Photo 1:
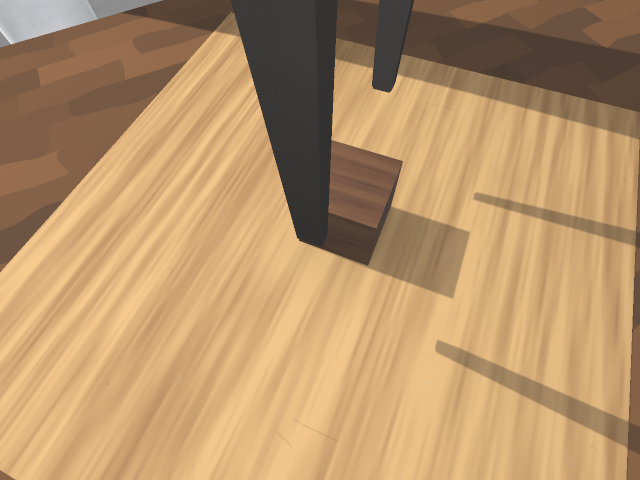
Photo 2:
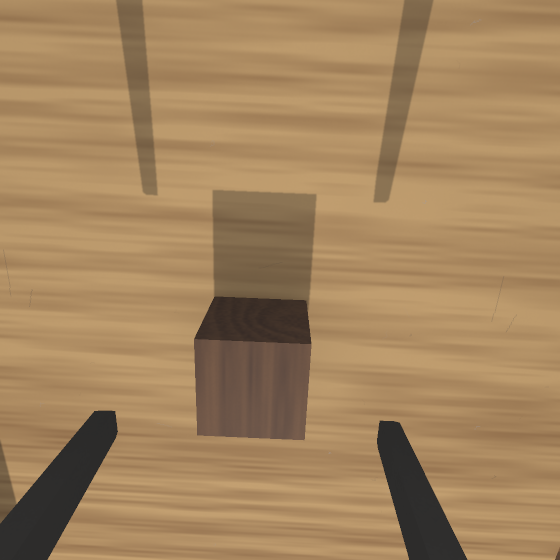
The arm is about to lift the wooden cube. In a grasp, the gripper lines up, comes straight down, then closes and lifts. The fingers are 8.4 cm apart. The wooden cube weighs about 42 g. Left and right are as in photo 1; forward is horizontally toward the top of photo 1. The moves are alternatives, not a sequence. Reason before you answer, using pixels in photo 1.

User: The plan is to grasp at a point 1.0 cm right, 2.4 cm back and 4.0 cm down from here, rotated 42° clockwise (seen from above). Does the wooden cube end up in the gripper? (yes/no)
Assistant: Open fingertips: (294, 280) and (440, 211)
Their height above the table: 2.0 cm
Way in: clear.
The fingers overlap it by 2.1 cm from their tips.
They meet a corner or a slope.
That's too steep for friction to hold.
Answer: no

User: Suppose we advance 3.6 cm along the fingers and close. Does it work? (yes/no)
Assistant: Open fingertips: (318, 269) and (373, 142)
Their height above the table: 2.4 cm
Way in: clear.
The fingers overlap it by 1.7 cm from their tips.
Width at the pads: 4.0 cm
Once gripped, the pads press on it head-on.
Weight: about 42 g
Center of mass: (347, 203), 0.1 cm horizontally from the middle of where it's gripped
The pads can hold that.
Answer: yes
